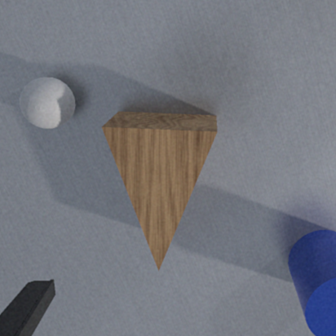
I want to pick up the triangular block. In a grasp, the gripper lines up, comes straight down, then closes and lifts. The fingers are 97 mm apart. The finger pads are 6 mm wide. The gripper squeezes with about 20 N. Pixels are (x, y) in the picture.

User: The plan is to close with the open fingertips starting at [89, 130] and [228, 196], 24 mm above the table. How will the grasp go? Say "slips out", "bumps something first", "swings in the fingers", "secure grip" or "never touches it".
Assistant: secure grip
